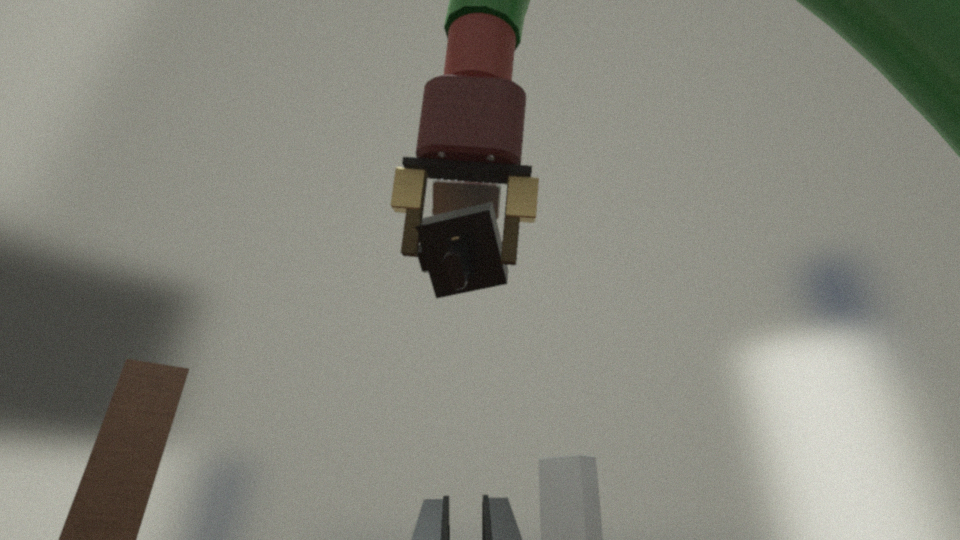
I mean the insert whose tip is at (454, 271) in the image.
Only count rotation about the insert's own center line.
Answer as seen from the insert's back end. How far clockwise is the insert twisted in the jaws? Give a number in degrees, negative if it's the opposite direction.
+17
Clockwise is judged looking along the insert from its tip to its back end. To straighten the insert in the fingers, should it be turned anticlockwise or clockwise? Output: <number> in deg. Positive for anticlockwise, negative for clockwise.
-17
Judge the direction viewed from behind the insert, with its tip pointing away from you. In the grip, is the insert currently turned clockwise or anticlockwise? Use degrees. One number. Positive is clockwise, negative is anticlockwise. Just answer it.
+17
